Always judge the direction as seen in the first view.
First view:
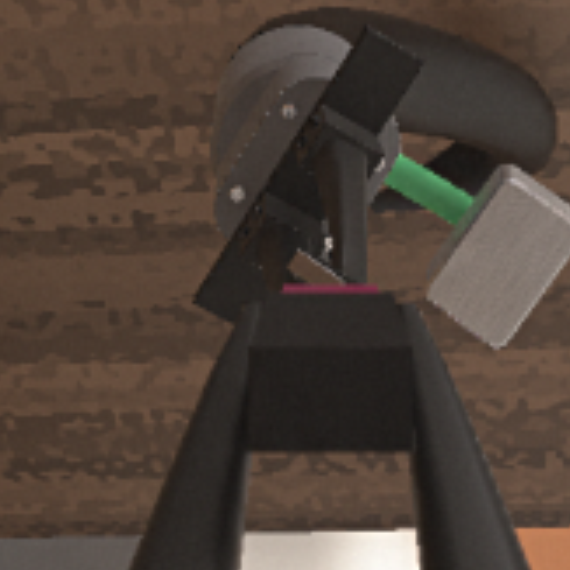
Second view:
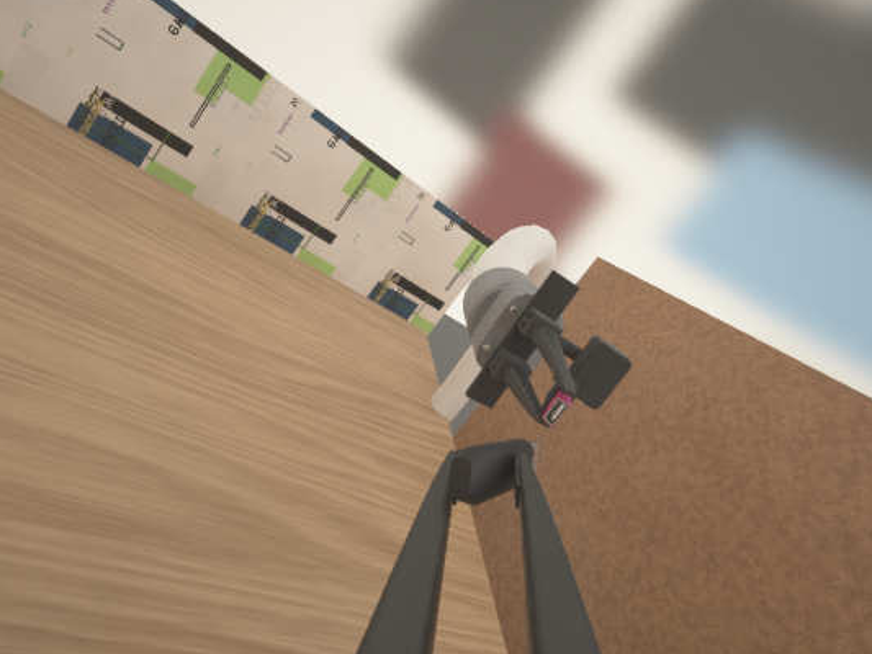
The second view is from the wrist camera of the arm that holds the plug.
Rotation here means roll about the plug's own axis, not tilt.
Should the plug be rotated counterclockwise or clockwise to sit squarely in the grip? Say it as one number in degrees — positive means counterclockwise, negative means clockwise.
-7
